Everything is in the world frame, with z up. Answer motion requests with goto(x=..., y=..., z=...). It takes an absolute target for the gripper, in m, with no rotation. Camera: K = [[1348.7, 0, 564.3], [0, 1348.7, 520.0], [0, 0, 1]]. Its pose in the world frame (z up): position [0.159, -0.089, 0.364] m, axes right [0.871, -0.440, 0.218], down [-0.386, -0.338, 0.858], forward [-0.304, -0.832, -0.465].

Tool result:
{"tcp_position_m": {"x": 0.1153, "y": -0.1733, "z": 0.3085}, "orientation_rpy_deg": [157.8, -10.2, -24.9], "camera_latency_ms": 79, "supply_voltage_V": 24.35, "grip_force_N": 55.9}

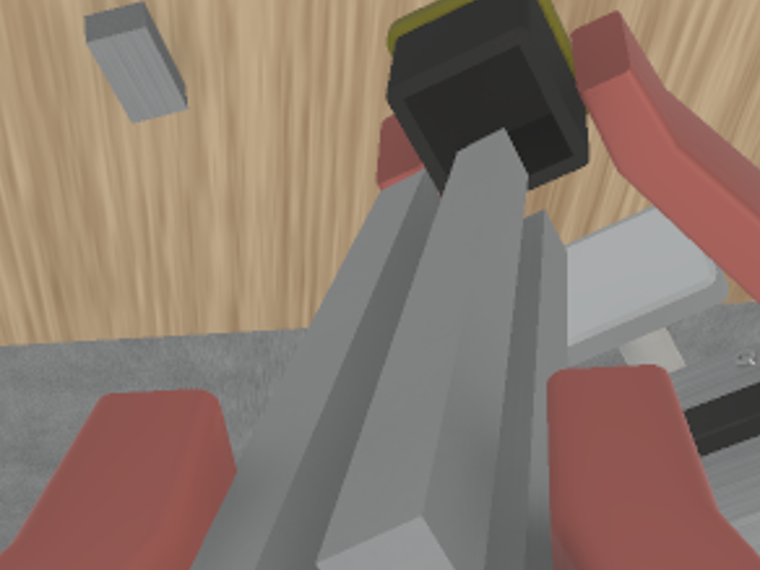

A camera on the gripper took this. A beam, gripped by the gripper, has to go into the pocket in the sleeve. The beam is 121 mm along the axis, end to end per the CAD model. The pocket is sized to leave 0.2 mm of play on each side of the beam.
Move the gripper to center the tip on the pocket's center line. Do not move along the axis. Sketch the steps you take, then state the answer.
Now at {"x": 0.1153, "y": -0.1733, "z": 0.3085}
Move by {"x": 0.0018, "y": -0.0003, "z": 0.0001}
x: 0.1153 + 0.0018 = 0.1171
y: -0.1733 - 0.0003 = -0.1736
z: 0.3085 + 0.0001 = 0.3086
Final answer: goto(x=0.1171, y=-0.1736, z=0.3086)
